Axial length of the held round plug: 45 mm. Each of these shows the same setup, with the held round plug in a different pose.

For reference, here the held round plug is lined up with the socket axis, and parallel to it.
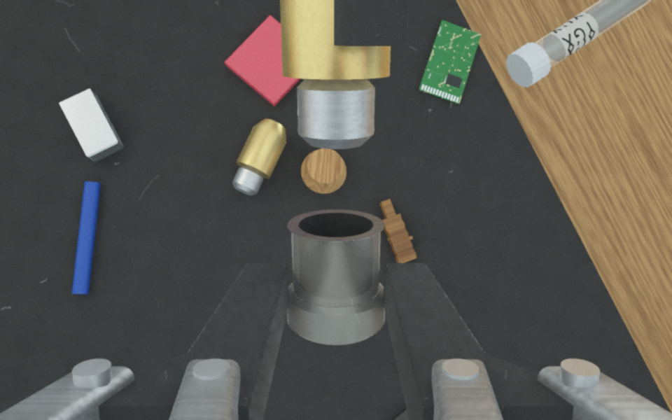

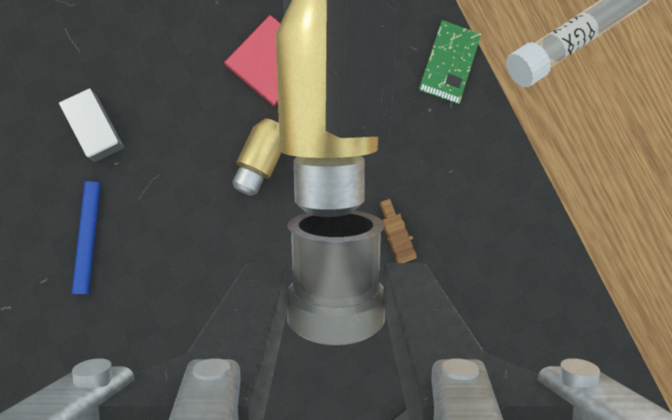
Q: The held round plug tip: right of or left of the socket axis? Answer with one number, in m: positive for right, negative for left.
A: -0.001
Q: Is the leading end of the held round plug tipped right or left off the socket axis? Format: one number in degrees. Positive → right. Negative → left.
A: 1
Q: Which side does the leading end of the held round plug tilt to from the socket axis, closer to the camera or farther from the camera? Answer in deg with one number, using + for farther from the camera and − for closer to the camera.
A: -2
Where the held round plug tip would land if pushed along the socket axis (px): (329, 216)

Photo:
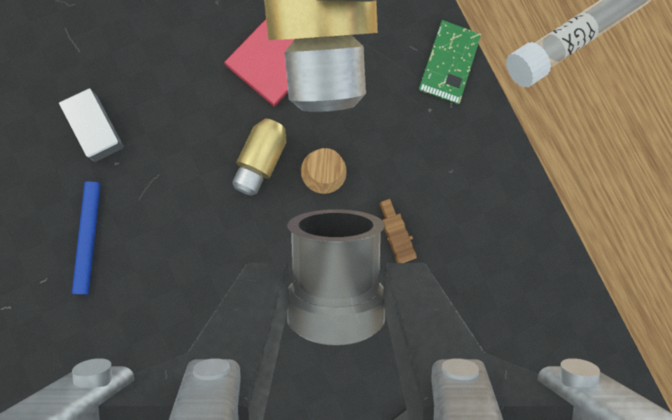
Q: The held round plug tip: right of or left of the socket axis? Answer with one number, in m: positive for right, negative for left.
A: -0.002
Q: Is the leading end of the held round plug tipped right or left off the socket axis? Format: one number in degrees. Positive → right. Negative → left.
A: 4
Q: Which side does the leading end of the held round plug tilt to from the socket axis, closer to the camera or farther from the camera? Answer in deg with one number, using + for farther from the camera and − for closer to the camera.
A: 0
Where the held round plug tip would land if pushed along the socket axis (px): (328, 223)

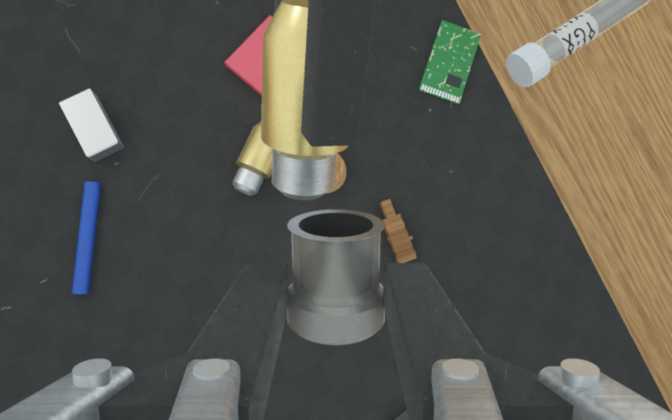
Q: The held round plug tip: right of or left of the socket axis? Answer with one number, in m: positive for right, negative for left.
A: -0.008
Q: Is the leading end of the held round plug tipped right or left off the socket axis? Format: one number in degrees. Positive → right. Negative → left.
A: -5
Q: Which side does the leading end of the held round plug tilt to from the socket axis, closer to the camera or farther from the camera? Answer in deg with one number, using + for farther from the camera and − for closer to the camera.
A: 10
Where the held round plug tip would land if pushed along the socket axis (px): (302, 196)

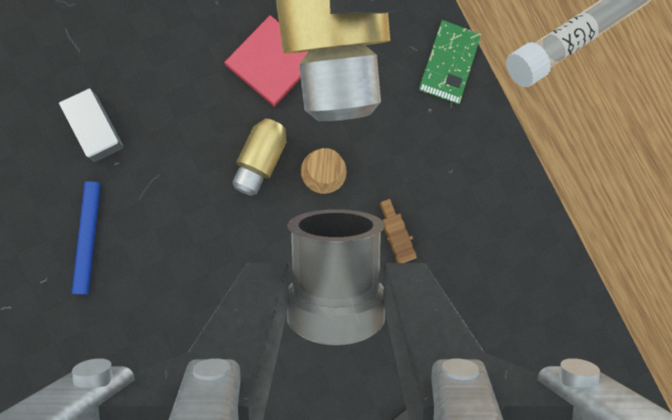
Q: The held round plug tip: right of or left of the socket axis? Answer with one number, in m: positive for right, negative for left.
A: 0.002
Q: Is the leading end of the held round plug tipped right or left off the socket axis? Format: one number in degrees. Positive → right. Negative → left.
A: 6
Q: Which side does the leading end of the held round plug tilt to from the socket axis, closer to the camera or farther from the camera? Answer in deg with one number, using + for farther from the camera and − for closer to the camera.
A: -3
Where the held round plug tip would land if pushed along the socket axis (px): (343, 223)

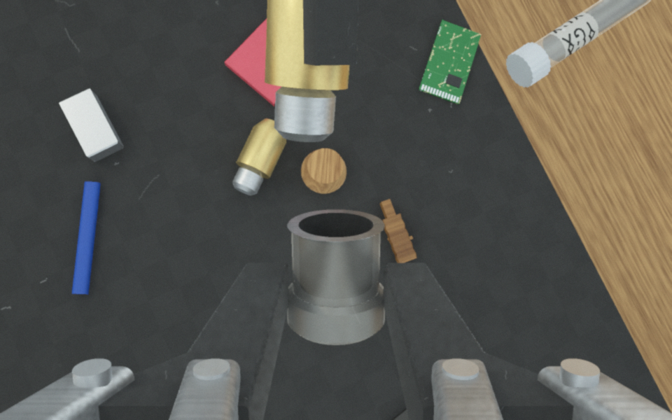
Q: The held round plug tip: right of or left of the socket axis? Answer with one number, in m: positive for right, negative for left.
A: -0.008
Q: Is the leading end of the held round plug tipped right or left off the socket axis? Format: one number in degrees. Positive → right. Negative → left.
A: -4
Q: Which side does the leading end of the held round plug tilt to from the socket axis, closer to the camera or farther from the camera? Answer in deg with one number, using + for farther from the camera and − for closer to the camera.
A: 0
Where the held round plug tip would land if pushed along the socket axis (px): (304, 185)

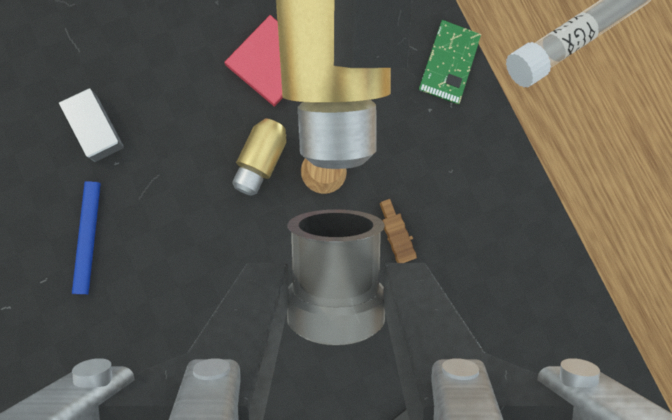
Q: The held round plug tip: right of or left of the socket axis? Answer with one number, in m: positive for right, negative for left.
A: 0.001
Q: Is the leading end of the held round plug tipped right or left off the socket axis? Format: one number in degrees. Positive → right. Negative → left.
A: 2
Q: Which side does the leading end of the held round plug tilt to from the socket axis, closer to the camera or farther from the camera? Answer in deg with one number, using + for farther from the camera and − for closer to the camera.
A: 2
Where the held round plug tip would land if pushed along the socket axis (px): (338, 226)

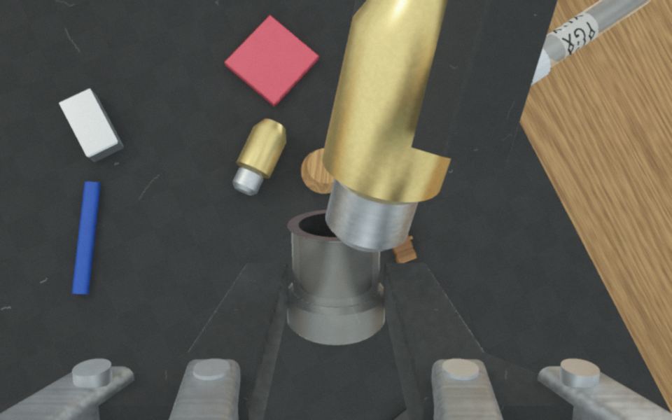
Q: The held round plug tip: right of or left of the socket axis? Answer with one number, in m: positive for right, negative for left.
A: 0.006
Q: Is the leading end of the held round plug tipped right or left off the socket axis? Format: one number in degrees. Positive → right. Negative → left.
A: -12
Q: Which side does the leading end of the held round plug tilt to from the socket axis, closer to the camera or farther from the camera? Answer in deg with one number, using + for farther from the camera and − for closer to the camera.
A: 12
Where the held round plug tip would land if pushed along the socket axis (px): (363, 251)
